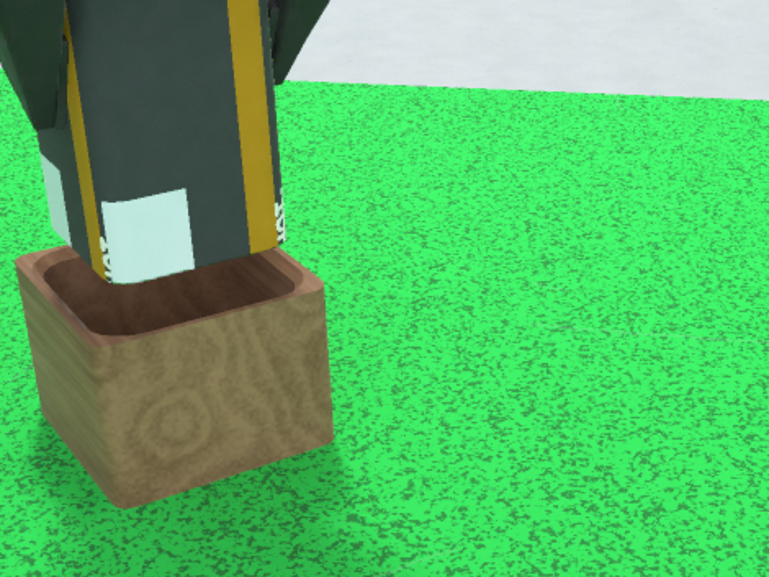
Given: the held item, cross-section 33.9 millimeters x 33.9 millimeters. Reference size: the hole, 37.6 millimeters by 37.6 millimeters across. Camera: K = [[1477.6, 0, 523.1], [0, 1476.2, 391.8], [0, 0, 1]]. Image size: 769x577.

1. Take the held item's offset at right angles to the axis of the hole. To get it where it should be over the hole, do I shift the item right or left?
left
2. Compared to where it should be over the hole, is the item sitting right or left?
right
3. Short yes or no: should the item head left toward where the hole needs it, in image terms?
Yes
